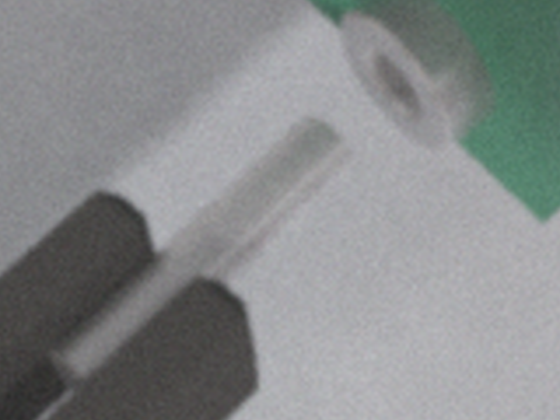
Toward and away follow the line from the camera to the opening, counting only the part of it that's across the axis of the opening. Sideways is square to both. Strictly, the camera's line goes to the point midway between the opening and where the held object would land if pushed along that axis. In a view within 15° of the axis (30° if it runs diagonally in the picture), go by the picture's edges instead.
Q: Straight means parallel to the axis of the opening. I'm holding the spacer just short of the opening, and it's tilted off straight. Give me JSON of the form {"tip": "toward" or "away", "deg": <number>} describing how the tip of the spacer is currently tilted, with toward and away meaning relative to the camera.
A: {"tip": "away", "deg": 3}
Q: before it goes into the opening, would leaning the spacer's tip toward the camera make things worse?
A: no
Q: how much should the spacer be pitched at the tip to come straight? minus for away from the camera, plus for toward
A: +3°
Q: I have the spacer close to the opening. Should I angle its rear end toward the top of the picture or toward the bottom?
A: Top
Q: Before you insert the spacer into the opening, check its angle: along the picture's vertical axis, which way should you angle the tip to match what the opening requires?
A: Down
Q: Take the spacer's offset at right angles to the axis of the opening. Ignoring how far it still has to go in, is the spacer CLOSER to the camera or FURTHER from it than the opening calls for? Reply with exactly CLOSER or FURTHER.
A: FURTHER
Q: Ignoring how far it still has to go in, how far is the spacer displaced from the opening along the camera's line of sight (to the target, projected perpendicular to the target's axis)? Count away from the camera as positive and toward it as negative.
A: +1.5 mm
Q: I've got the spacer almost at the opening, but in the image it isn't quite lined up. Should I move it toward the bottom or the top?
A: top
